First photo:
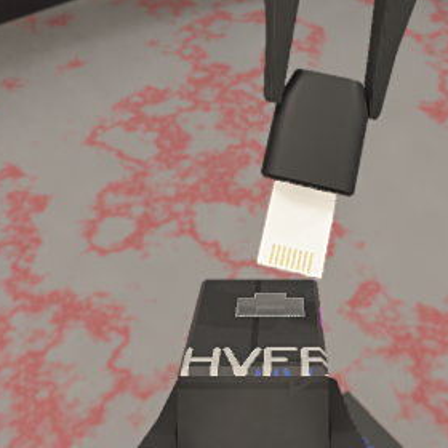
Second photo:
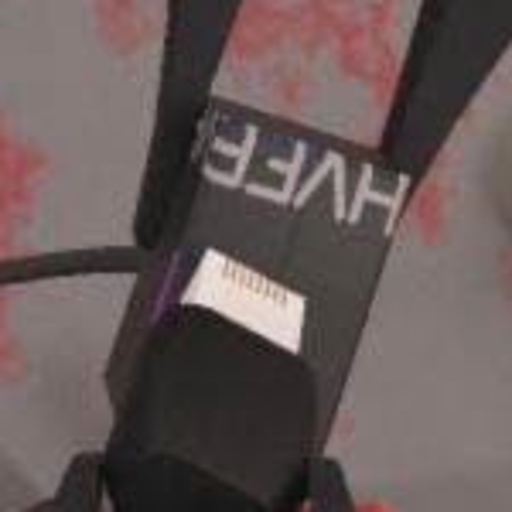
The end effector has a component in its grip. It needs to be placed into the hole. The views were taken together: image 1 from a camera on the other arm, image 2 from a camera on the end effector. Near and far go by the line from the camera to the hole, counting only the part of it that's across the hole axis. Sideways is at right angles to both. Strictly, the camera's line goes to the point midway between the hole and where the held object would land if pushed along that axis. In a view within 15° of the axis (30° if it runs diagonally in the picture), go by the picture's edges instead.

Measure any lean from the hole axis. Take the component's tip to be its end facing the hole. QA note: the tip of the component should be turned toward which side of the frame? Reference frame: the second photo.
Left
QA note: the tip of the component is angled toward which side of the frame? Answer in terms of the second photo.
Right
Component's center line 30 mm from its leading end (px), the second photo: (204, 477)
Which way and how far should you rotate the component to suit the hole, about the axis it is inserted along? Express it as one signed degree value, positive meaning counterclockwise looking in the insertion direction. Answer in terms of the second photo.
+6°
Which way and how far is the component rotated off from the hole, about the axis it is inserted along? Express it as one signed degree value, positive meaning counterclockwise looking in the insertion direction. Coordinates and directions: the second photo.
-6°
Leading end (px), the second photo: (243, 297)
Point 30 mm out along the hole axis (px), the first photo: (270, 149)
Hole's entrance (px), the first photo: (270, 306)
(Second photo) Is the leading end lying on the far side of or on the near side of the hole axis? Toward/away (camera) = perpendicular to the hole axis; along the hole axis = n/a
Near side
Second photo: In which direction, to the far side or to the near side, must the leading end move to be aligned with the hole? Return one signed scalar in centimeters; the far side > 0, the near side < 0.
0.66
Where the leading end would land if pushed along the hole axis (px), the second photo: (227, 270)
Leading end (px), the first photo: (289, 270)
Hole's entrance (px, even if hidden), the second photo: (238, 332)
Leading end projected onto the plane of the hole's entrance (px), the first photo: (289, 322)
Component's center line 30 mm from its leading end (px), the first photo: (322, 108)
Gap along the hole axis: 0.95 cm
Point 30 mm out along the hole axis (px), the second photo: (299, 442)
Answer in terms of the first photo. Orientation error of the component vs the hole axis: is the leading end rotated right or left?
Left
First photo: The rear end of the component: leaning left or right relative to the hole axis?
Right
